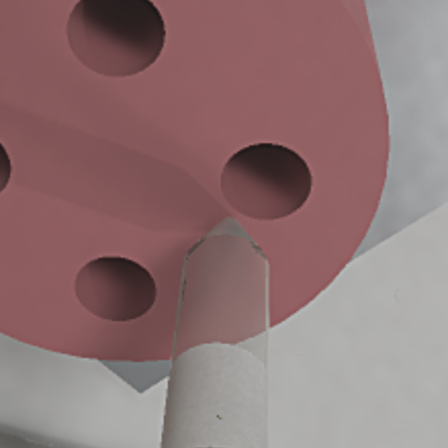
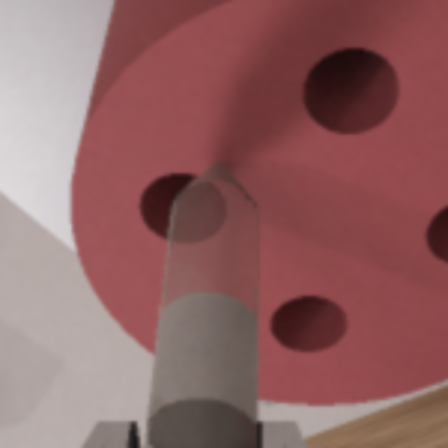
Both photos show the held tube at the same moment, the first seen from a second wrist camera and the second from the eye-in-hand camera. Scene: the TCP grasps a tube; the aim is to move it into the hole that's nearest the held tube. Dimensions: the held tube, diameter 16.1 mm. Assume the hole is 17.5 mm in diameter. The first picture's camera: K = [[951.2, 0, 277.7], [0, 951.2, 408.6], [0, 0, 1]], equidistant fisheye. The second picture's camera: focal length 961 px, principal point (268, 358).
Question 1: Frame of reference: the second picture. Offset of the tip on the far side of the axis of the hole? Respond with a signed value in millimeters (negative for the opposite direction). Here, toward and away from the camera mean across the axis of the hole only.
-10.4
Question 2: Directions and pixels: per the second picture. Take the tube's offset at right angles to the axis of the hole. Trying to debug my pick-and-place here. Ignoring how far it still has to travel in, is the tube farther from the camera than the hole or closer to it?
Closer
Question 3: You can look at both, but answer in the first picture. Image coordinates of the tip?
(228, 225)
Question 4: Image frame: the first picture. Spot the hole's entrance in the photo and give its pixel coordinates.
(266, 182)
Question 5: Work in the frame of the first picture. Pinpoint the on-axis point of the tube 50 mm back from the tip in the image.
(216, 407)
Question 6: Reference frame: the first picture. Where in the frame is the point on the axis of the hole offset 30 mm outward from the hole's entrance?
(264, 278)
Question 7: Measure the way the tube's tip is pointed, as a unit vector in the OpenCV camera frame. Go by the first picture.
[0.00, -0.72, 0.70]
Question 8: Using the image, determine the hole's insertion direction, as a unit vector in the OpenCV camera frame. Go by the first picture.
[0.00, -0.72, 0.70]
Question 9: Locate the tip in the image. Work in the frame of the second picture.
(218, 171)
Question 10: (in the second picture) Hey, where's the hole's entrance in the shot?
(183, 209)
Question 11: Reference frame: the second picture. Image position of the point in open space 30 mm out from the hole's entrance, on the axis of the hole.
(172, 311)
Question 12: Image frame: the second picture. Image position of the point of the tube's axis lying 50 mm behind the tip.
(206, 357)
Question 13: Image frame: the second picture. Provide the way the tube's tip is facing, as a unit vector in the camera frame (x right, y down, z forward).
[0.00, -0.72, 0.70]
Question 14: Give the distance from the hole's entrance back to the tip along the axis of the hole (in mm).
0.6 mm
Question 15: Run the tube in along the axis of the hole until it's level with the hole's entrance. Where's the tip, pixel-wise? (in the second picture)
(218, 169)
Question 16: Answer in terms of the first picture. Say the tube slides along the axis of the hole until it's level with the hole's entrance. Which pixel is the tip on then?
(229, 223)
